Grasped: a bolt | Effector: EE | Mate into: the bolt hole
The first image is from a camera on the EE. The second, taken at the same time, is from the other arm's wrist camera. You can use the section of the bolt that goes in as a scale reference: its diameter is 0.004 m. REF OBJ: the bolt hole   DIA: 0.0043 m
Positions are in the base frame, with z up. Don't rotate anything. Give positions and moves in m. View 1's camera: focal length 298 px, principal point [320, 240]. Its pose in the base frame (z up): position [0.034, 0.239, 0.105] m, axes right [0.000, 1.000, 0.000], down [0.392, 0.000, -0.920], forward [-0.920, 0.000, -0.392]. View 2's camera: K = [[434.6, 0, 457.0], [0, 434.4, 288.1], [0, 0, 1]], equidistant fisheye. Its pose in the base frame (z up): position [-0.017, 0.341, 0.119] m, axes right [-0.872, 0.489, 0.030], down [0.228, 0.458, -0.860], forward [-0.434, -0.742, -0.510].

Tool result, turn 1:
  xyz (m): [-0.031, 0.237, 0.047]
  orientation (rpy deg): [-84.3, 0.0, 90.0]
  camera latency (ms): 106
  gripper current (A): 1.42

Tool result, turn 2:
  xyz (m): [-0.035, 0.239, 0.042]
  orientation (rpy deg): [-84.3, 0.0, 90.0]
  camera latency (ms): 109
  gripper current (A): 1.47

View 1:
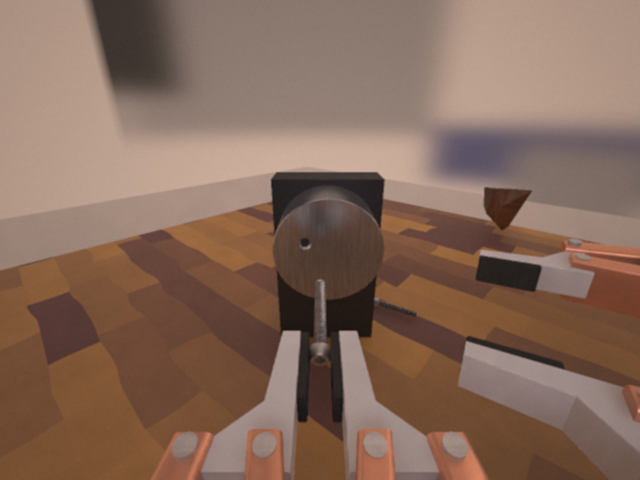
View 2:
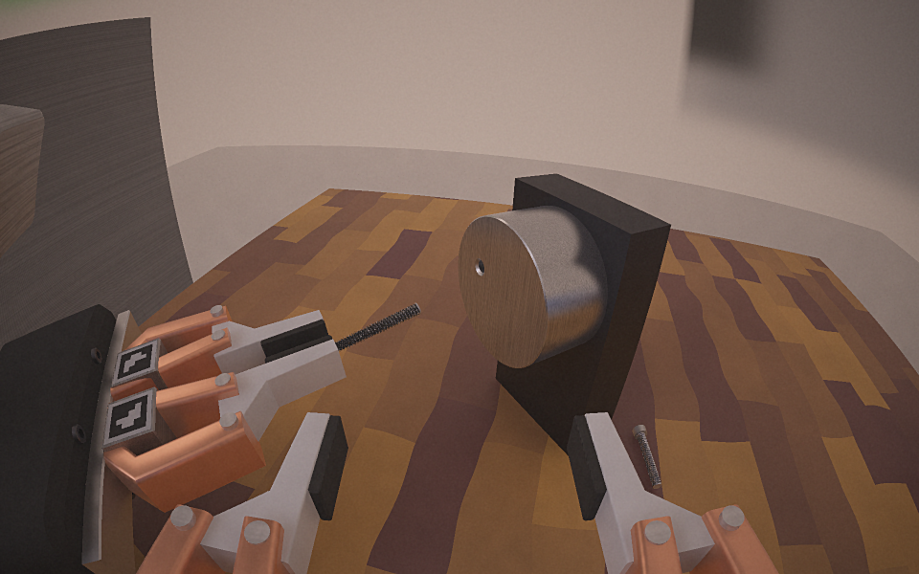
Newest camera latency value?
109 ms
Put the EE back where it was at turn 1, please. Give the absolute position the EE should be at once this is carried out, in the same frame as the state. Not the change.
[-0.031, 0.237, 0.047]
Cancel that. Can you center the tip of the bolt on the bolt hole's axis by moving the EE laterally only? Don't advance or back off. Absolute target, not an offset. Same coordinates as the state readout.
[-0.035, 0.232, 0.047]
